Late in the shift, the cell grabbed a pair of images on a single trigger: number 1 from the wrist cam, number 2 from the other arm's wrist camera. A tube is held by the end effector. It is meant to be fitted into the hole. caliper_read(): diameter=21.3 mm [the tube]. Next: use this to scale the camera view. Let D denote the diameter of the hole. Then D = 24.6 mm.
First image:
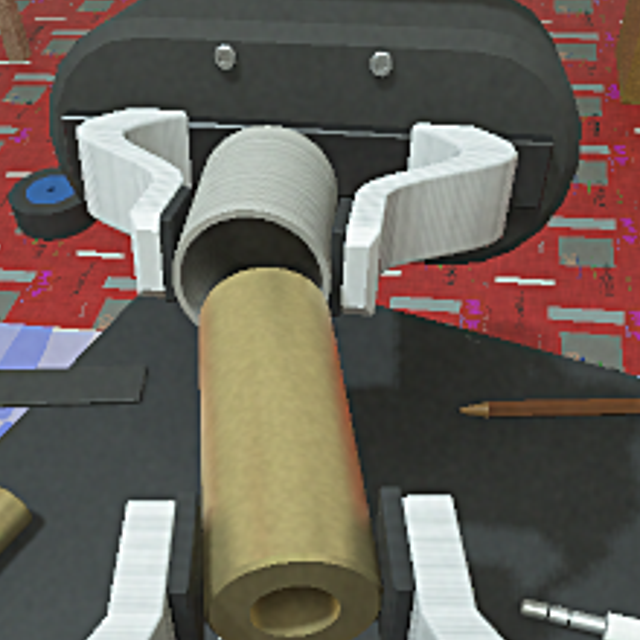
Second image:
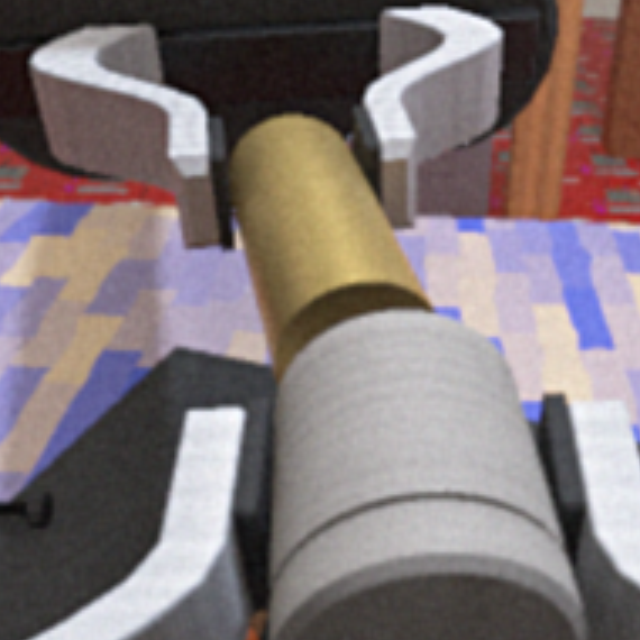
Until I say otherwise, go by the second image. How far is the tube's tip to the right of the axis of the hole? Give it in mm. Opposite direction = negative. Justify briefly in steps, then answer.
Tip at (361, 357), hole at (397, 411)
Gap along the axis ≈ 11.0 mm
Pushed straight in, it lands at (366, 417)
Its miss has a component of 31.3 px left
Scale that way ≈ 8.95 px/mm
Offset = 31.3 / 8.95 = 3.5 mm
So: -3.5
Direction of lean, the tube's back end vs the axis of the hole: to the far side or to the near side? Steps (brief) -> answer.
Tip at (361, 357)
50 mm back along its center line: (295, 188)
If it were straight, that would be at (344, 172)
The difference has a component of 9.6 px to the far side
At about 5.64 px/mm, that's 9.6 / 5.64 = 1.7 mm
Its back end leans asin(1.7 / 50) = 2° that way, so its tip points to the near side
So: far side
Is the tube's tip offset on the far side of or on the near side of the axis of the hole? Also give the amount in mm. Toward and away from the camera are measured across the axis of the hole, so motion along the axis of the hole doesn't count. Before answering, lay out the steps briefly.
The second image: tip at (361, 357), hole at (397, 411)
The first image: tip at (264, 323), hole at (250, 283)
Let g be the gap along the axis, d the offset away from the second image's camera, and s the offset to the right in the second image
s ≈ -3.5 mm
In the second image it looks 7.0 mm out along the axis: 0.65 g - 0.76 d - 0.02 s = 7.0
In the first image it looks 5.8 mm out along the axis: 0.54 g + 0.83 d + 0.13 s = 5.8
Solving: g = 11.1 mm, d = 0.3 mm
So: far side, 0.3 mm
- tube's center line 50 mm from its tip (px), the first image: (291, 579)
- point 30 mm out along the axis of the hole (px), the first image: (227, 396)
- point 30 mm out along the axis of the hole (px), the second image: (379, 269)
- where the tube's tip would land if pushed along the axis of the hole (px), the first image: (271, 286)
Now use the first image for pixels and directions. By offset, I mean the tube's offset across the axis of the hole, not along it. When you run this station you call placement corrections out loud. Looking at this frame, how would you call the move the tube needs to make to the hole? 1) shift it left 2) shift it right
1
